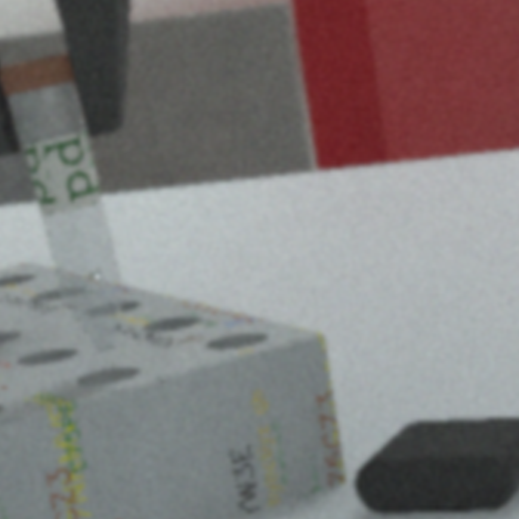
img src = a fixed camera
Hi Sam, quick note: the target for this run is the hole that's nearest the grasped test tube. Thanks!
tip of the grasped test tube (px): (106, 348)
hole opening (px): (107, 376)
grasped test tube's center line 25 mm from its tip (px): (83, 255)
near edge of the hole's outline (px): (109, 383)
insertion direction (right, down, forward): [0.13, 0.95, 0.28]
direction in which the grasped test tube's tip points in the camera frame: [0.21, 0.95, 0.22]
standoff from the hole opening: 7.1 mm
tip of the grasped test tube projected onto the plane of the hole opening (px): (111, 375)

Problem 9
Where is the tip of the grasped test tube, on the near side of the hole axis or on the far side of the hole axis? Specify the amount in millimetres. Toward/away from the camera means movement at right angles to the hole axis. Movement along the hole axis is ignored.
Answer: Unclear from this view: probably between 7.0 mm to the near side and 8.0 mm to the far side. A closer look or another angle would help.

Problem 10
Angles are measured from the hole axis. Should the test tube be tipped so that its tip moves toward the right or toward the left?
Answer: Its tip should move toward the left.

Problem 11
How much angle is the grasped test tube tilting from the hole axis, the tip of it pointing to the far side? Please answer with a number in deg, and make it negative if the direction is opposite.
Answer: -4.4
